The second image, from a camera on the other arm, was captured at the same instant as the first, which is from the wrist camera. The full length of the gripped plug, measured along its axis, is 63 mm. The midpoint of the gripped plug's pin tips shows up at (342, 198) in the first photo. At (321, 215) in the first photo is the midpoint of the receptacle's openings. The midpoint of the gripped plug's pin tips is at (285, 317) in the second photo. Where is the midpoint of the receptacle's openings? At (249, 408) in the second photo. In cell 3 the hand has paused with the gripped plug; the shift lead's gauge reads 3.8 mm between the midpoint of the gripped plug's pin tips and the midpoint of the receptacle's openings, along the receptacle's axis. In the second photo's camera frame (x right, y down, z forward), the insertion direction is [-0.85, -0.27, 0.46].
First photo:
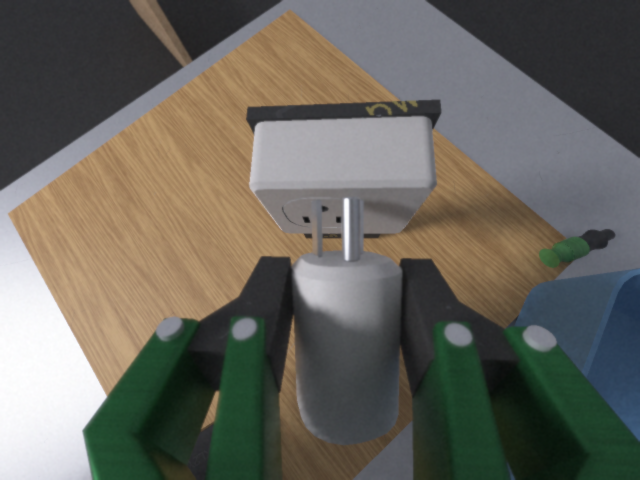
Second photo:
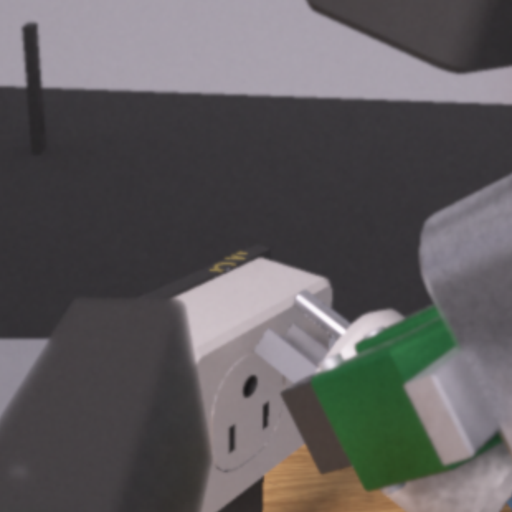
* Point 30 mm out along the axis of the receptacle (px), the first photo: (319, 298)
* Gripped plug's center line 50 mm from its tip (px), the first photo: (344, 365)
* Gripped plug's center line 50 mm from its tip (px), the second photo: (459, 455)
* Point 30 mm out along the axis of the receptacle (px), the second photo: (357, 453)
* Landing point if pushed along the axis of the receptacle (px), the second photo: (272, 312)
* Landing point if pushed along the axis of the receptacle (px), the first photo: (342, 186)
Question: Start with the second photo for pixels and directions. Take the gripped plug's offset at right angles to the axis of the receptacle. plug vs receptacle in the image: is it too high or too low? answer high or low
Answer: high
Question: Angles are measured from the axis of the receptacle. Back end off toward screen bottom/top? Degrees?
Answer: Toward screen bottom, 17.1°
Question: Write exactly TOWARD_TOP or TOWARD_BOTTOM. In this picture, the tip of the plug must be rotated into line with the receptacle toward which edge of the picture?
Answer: TOWARD_BOTTOM
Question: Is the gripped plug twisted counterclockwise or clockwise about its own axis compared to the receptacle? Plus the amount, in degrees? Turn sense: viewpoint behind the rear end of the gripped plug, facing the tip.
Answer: Clockwise, 19.6°
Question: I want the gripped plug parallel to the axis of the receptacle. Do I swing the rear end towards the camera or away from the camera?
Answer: Towards
